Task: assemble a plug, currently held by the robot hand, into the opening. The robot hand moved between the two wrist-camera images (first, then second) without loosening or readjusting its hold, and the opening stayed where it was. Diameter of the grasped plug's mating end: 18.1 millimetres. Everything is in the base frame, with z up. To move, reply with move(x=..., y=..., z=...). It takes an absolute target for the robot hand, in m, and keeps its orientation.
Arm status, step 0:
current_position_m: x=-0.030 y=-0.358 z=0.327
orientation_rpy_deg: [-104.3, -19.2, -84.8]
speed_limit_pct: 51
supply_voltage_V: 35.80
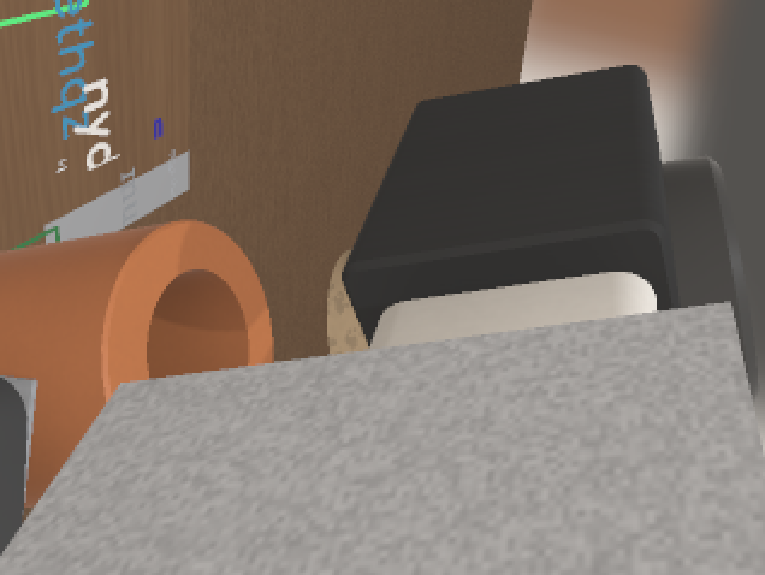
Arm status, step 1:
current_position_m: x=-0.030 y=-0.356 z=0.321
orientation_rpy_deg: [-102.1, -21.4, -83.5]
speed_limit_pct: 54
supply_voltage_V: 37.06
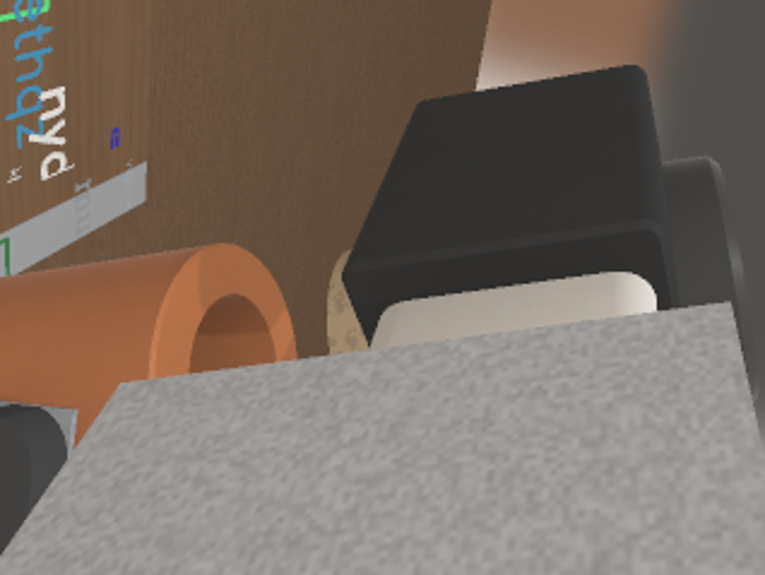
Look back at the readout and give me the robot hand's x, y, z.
x=-0.030 y=-0.356 z=0.321
